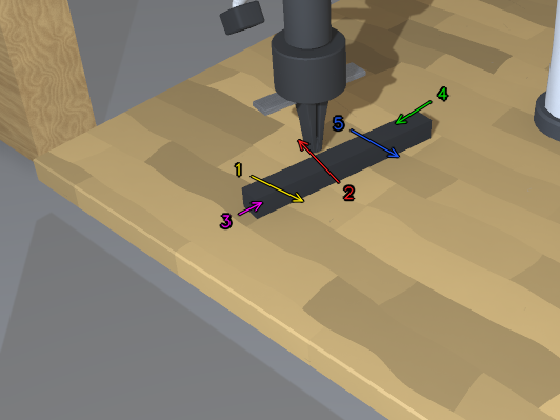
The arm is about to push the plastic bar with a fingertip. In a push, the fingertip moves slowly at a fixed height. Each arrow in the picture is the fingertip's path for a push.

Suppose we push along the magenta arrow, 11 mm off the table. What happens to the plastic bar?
It slides along with almost no turn.
